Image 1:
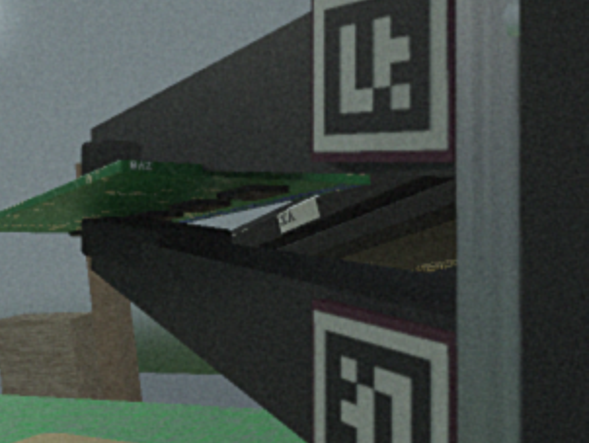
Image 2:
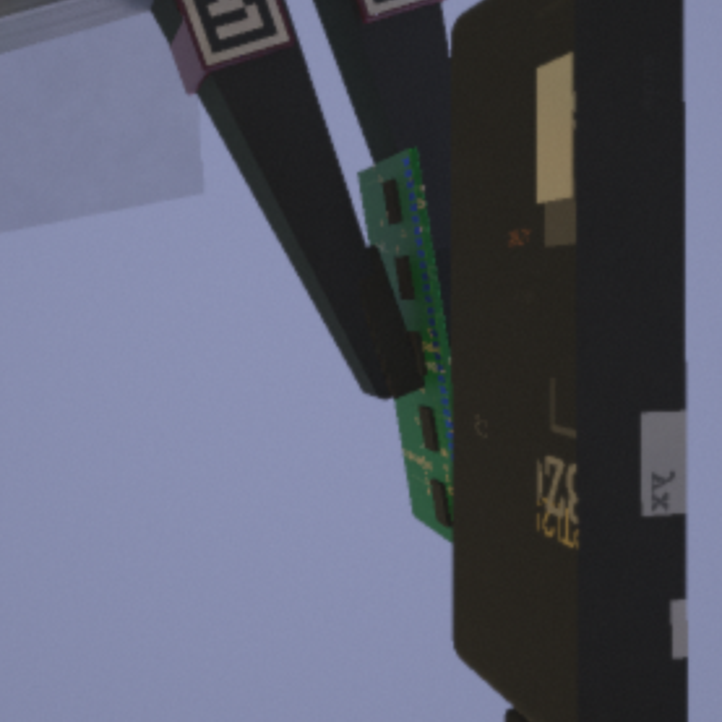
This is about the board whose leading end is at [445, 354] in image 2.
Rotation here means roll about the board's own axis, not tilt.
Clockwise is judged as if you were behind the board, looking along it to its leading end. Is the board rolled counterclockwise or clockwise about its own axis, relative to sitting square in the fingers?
Counterclockwise
